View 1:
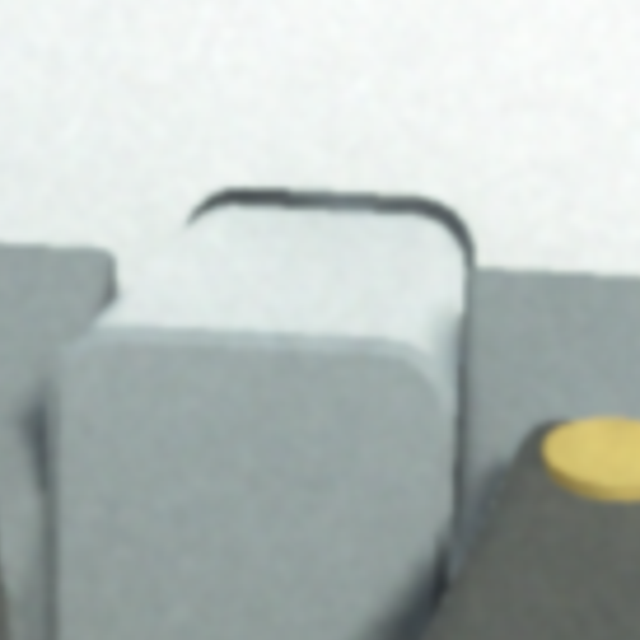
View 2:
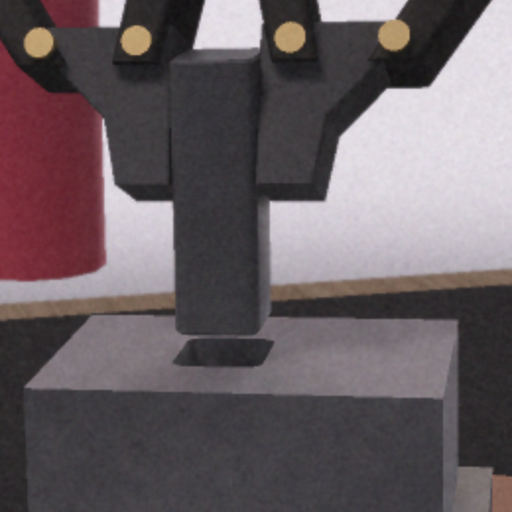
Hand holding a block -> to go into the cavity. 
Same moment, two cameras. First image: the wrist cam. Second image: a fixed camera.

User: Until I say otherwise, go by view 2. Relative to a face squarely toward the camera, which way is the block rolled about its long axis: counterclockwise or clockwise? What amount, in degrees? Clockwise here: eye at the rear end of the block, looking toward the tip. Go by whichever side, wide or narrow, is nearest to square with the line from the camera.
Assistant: Clockwise, 9 deg

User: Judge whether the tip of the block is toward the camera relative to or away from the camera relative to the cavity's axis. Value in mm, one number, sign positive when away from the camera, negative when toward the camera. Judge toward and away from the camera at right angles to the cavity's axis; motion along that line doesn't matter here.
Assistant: 0
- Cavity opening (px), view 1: (324, 391)
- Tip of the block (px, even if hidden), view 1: (318, 406)
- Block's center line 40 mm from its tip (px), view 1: (250, 599)
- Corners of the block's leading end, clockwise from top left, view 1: (191, 214), (455, 227), (440, 592), (184, 581)
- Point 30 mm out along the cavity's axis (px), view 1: (282, 513)
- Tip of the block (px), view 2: (224, 323)
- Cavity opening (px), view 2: (224, 352)
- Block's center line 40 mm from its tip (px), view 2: (219, 65)
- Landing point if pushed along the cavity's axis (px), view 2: (224, 352)
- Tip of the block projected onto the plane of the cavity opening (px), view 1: (323, 391)
